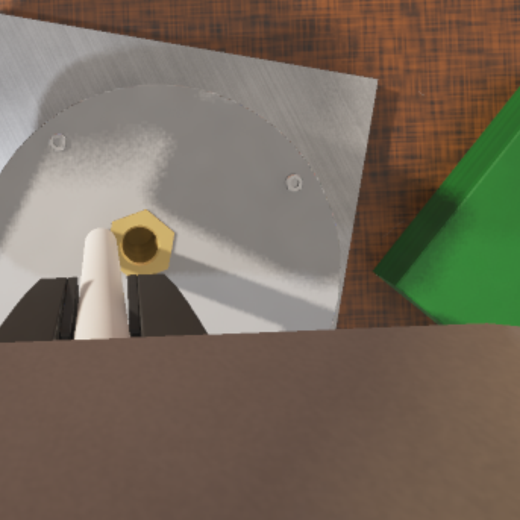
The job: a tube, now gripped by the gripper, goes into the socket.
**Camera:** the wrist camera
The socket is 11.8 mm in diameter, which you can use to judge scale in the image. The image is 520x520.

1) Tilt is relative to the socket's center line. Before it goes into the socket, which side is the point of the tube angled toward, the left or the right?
It's angled toward the left.
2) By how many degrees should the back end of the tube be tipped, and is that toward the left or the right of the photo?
2°, toward the left.
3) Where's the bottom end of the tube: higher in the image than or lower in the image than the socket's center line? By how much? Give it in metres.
higher, 0.0007 m
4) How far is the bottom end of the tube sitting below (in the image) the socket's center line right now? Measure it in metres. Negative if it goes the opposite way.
-0.0007
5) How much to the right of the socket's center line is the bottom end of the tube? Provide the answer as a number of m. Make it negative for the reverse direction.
-0.0128
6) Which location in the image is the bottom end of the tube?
(100, 243)
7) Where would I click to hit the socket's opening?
(140, 245)
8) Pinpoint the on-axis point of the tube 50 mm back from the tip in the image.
(101, 290)
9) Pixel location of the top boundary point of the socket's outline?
(140, 227)
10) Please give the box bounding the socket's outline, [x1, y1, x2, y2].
[122, 227, 158, 263]
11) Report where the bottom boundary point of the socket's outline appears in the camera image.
(140, 263)
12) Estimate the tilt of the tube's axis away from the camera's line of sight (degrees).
13°
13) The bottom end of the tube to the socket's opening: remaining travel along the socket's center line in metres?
Unclear when looking along the axis: about 0.0000 to 0.0060 m. A side view would help.
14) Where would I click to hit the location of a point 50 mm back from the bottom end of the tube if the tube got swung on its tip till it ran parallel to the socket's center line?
(93, 292)
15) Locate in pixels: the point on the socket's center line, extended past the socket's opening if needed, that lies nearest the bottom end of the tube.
(140, 245)
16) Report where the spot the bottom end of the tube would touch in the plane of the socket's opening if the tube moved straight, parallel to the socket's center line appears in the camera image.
(100, 243)
